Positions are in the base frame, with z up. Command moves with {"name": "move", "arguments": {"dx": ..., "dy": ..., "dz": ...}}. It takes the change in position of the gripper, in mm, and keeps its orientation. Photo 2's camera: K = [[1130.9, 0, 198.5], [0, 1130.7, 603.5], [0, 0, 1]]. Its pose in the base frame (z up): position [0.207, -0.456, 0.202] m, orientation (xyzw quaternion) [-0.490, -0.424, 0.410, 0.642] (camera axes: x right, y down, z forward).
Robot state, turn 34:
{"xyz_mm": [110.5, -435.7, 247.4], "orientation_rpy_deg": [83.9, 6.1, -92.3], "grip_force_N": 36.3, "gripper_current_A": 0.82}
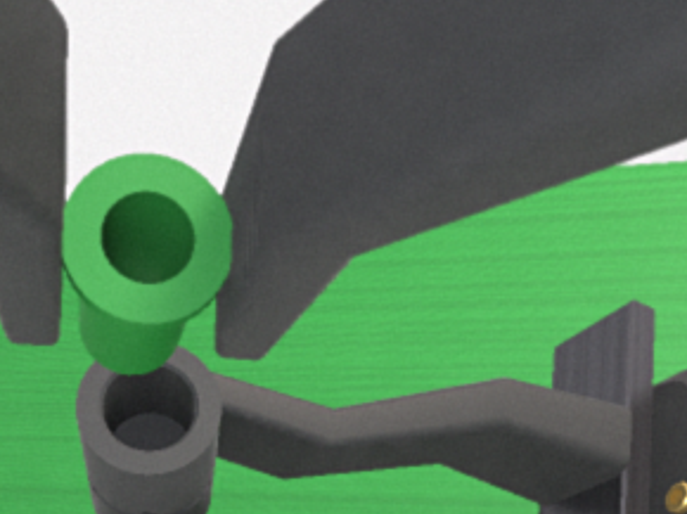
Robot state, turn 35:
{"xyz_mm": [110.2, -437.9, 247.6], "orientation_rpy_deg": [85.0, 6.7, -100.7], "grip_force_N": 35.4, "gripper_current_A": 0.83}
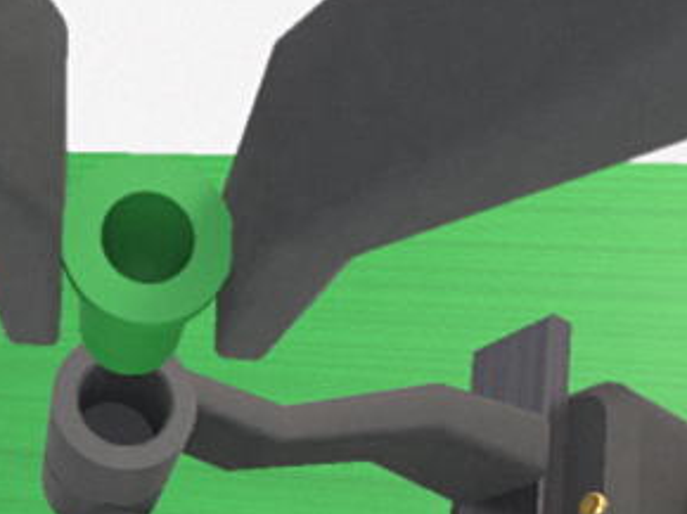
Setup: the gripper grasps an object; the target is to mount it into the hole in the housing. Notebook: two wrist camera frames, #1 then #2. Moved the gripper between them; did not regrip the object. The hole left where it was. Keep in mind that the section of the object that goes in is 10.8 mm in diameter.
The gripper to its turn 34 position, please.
{"name": "move", "arguments": {"dx": 0.3, "dy": 2.2, "dz": -0.2}}

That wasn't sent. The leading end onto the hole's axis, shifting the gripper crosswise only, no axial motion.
{"name": "move", "arguments": {"dx": 0.2, "dy": 1.6, "dz": -0.1}}

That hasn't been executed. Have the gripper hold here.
{"name": "move", "arguments": {"dx": 0.0, "dy": 0.0, "dz": 0.0}}
